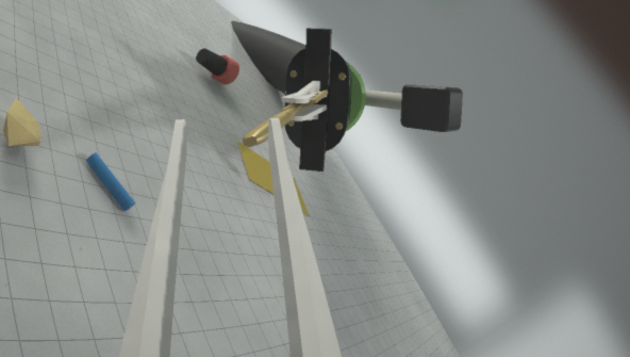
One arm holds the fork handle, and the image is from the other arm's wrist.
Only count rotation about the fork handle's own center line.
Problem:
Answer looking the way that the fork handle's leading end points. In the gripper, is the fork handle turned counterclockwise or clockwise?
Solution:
Clockwise

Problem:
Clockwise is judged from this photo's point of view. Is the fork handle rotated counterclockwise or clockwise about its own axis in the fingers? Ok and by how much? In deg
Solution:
Counterclockwise, 21 deg

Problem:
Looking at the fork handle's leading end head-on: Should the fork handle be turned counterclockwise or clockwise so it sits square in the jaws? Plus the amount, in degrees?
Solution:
Clockwise, 21 deg

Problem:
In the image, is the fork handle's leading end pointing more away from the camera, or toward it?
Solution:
Toward

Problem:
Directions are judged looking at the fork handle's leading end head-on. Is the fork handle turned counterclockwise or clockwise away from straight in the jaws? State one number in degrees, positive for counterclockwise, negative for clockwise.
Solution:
21
